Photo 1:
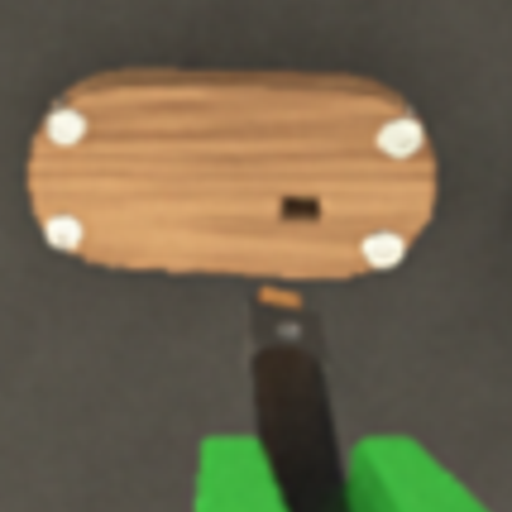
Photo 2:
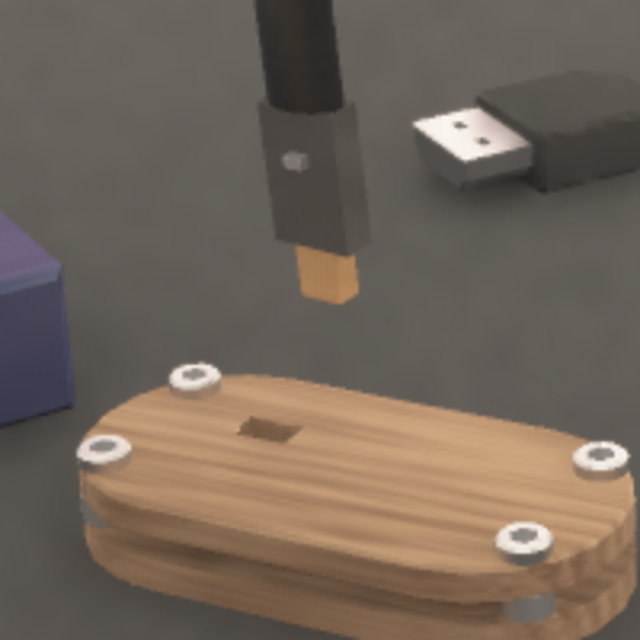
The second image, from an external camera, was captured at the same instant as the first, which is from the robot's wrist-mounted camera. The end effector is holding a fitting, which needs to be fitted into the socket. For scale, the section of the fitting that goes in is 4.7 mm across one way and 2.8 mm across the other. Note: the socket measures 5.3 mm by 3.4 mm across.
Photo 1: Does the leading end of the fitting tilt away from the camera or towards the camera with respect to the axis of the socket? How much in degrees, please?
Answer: 2 degrees away
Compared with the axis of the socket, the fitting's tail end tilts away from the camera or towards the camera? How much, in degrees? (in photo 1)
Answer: 2 degrees towards
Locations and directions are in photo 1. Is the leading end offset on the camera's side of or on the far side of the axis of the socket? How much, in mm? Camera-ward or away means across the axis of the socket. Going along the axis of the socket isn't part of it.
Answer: 8.2 mm to the far side
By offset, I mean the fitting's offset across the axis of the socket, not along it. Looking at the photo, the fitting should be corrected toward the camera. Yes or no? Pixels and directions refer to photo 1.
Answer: Yes
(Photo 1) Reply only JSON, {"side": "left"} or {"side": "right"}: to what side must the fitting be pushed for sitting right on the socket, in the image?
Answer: {"side": "right"}
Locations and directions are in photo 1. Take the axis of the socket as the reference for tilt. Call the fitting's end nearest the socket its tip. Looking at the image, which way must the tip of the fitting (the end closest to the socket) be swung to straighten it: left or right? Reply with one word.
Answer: right
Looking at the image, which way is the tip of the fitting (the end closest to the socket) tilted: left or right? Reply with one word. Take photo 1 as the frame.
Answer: left
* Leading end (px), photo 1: (277, 300)
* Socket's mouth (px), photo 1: (301, 209)
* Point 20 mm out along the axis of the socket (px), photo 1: (307, 271)
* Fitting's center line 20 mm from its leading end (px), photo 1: (287, 367)
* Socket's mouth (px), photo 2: (268, 429)
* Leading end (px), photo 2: (330, 294)
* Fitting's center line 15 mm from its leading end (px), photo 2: (311, 149)
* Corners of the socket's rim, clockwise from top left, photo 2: (234, 432), (253, 416), (302, 426), (283, 442)
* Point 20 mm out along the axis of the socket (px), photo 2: (252, 233)
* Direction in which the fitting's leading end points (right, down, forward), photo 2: [0.09, 0.92, 0.38]
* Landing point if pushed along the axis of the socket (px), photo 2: (337, 394)
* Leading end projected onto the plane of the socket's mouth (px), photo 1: (276, 267)
